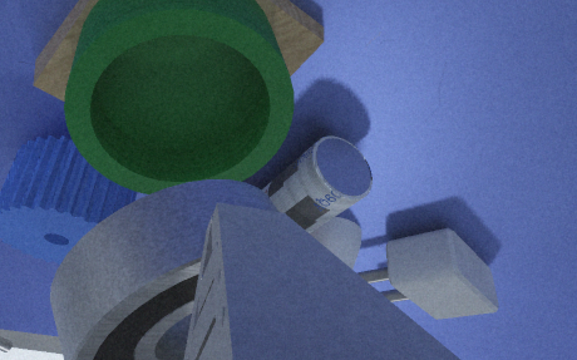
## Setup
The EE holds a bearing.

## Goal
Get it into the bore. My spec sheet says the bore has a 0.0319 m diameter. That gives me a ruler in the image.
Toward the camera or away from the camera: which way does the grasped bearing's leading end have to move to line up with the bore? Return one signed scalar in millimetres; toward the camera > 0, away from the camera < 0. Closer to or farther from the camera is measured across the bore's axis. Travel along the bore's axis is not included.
2.1

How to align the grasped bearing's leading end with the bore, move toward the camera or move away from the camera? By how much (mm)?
Toward, 2.1 mm

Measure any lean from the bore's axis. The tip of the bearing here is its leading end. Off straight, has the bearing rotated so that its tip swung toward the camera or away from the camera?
Toward the camera

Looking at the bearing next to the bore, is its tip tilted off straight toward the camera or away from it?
Its tip is tilted off toward the camera.

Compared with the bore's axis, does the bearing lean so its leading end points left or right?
Left

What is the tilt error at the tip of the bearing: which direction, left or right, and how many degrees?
Left, 19°
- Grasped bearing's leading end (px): (172, 265)
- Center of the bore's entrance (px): (181, 116)
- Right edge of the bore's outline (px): (269, 112)
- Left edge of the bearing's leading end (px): (52, 309)
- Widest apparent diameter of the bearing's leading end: 244 px
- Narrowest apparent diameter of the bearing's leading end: 128 px
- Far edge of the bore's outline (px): (183, 181)
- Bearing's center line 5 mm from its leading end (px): (186, 297)
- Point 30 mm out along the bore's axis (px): (189, 248)
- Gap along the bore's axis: 31.0 mm
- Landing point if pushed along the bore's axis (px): (168, 126)
